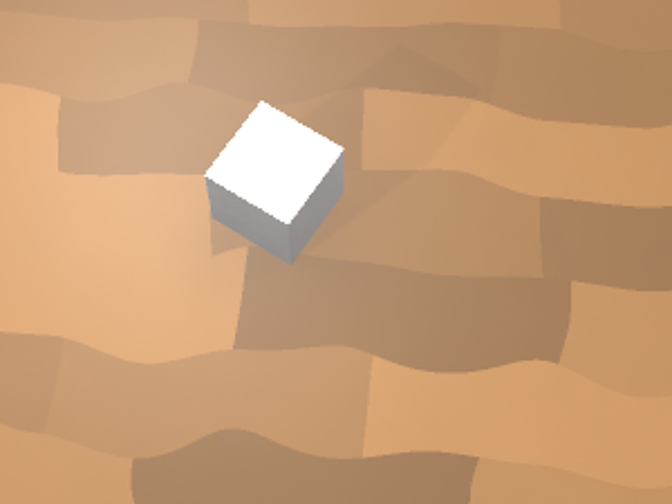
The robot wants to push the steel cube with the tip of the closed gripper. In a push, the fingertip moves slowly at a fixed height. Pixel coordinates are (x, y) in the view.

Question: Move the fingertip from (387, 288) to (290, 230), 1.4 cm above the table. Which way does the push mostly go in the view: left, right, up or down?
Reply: left

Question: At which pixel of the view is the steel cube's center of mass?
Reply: (276, 184)

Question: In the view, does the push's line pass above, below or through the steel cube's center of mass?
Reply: Below it

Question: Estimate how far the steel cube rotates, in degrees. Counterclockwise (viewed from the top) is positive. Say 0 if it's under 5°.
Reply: -16
